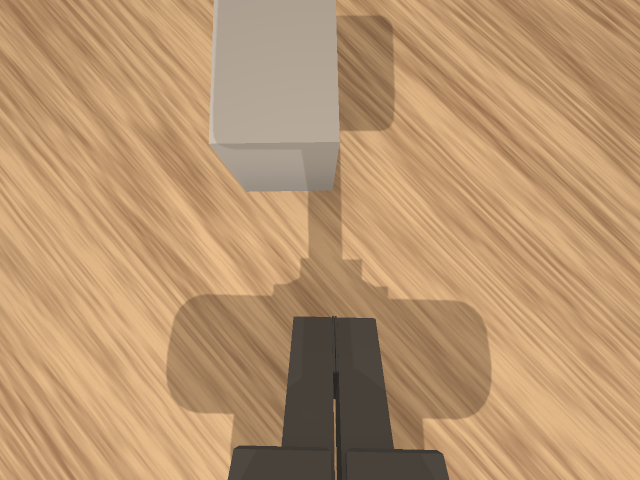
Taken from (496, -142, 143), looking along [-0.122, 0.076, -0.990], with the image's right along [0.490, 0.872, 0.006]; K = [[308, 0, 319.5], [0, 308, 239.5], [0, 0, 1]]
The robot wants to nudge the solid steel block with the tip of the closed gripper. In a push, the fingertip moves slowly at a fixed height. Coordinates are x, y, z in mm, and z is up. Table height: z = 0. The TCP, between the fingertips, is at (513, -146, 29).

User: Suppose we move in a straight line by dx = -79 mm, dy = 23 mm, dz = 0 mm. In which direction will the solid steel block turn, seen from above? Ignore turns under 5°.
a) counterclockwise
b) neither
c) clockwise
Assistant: b

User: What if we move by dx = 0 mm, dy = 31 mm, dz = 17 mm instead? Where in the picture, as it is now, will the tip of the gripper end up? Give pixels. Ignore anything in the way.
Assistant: (420, 290)

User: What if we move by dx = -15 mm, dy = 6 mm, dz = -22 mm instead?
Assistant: (325, 284)
